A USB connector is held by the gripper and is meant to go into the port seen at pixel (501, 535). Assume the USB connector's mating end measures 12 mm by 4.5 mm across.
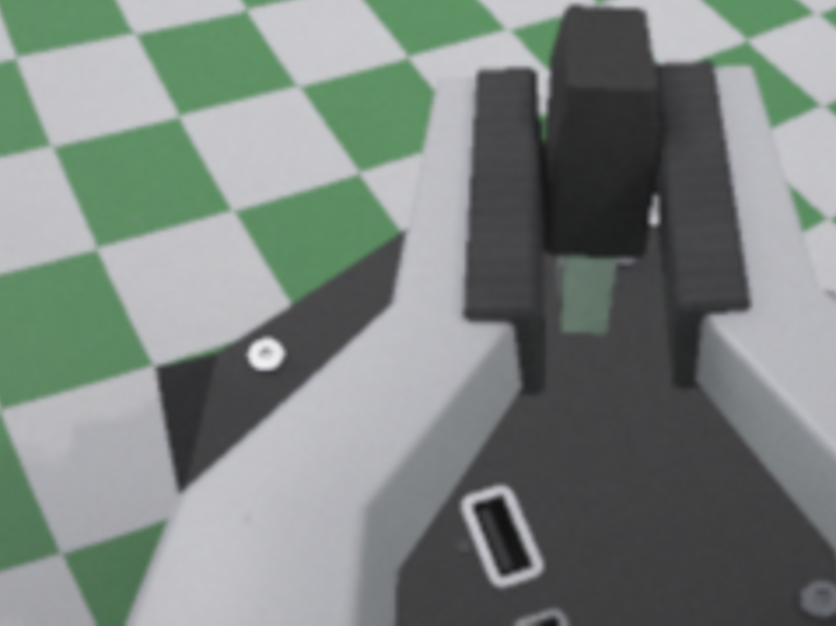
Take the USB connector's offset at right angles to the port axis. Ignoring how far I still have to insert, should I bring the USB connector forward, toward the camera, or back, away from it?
I should bring it forward.
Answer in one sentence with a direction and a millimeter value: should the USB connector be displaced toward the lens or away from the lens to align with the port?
It should be displaced 3.8 mm toward the lens.
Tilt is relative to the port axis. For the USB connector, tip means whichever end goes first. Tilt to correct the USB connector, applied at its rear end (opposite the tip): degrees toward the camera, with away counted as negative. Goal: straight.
10°
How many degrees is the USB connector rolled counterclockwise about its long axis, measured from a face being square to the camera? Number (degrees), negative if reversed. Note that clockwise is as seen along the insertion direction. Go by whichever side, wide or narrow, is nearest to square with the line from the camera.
6
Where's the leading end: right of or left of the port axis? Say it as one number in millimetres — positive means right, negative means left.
12.6
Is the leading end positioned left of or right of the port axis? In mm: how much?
Right, 12.6 mm
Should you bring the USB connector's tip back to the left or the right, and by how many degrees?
The right, 7°
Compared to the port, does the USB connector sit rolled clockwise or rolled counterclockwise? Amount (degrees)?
Clockwise, 20 deg
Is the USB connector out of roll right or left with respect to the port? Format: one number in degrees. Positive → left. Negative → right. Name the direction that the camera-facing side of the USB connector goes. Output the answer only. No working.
20
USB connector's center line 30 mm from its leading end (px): [609, 47]
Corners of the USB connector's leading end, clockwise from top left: [557, 251], [600, 253], [606, 335], [559, 333]
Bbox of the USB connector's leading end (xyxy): [557, 251, 606, 335]
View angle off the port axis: 22 deg
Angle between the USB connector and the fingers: 101 deg
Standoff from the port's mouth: 53.7 mm
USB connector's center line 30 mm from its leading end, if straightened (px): [571, 89]
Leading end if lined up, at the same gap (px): [458, 335]
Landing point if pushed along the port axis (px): [591, 501]
